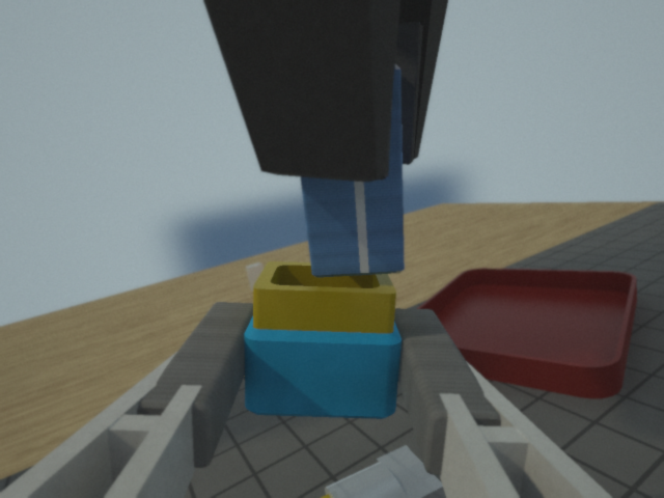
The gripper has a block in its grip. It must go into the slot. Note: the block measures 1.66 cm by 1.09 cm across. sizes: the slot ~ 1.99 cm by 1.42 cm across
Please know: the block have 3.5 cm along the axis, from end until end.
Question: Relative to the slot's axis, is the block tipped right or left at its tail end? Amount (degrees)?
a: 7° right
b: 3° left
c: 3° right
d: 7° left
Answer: d
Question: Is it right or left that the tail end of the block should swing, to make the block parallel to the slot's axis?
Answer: Right
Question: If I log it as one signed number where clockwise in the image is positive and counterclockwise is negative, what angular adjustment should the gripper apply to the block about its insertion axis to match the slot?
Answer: -4°
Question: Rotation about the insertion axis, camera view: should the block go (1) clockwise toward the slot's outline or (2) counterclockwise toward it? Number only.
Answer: 2
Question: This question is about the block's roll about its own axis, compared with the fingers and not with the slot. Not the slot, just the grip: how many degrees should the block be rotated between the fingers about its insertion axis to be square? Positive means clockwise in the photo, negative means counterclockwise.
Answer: 19°
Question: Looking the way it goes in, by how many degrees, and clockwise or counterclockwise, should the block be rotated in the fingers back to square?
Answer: It should be rotated 19° clockwise back to square.
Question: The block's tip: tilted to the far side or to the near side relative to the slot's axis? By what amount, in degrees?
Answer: Far side, 12°
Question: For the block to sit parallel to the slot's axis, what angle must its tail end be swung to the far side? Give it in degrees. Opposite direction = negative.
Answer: 12
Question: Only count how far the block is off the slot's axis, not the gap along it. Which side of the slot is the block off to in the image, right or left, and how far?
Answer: Right, 6.1 mm
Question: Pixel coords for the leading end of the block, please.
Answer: (358, 264)
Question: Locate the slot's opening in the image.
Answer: (325, 275)
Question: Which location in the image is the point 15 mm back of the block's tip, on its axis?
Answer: (352, 188)
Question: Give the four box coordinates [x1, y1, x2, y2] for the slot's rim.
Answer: [268, 264, 381, 288]
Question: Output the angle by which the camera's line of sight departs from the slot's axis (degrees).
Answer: 74°
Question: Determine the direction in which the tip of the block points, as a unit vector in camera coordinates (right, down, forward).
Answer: [0.09, 0.91, 0.41]
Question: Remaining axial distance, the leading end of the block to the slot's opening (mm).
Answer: 2.6 mm
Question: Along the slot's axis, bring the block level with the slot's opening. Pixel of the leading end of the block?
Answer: (357, 277)
